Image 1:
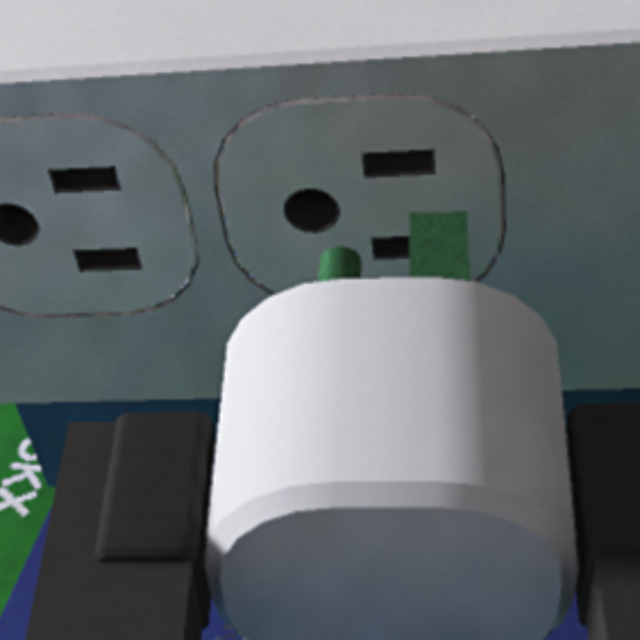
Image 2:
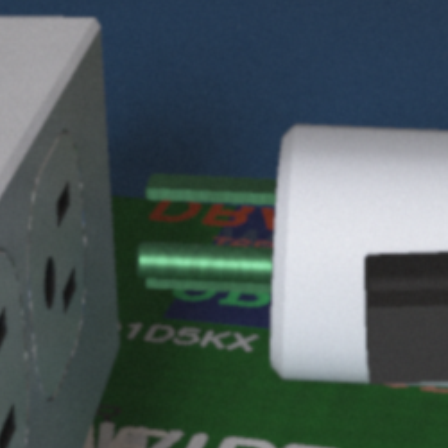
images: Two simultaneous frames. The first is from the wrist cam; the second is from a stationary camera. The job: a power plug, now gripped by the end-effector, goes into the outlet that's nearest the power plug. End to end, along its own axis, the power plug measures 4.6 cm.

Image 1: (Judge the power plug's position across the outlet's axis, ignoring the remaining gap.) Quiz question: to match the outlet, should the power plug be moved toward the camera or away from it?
Away from it
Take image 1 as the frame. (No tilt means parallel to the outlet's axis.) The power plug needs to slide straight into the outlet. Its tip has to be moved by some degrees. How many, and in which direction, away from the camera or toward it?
2 degrees, away from the camera.
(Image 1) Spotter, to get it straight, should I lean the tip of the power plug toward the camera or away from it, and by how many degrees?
Away from the camera, 2°
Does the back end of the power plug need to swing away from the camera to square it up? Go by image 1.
No
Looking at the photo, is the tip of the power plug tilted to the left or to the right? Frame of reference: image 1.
To the left.
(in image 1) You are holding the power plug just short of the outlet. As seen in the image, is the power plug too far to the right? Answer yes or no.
Yes
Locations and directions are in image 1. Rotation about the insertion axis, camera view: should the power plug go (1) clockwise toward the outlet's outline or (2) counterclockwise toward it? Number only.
2
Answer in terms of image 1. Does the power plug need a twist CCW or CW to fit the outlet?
It needs a 4° twist CCW.
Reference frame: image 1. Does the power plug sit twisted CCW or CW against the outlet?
It sits twisted 4° CW.
